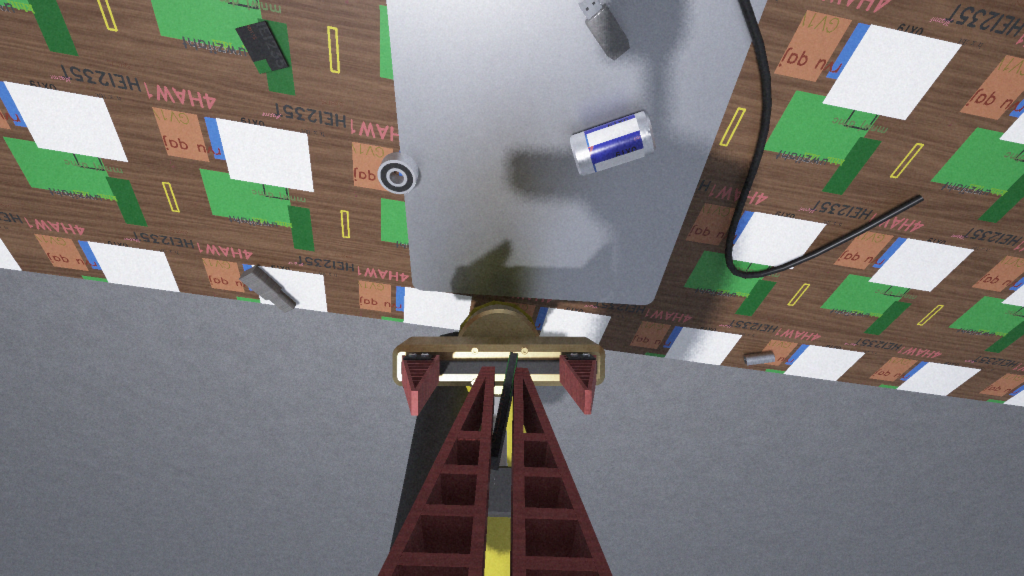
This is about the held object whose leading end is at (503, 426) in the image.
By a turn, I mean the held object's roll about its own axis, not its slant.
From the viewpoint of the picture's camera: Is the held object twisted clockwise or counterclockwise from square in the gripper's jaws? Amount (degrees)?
clockwise, 9 degrees
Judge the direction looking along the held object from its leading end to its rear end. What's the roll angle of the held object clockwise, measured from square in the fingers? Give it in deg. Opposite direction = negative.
-9
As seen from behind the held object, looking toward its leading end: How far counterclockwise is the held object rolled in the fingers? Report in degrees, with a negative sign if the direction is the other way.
-9
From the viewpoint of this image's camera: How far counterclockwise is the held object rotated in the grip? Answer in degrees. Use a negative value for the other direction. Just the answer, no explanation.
-9
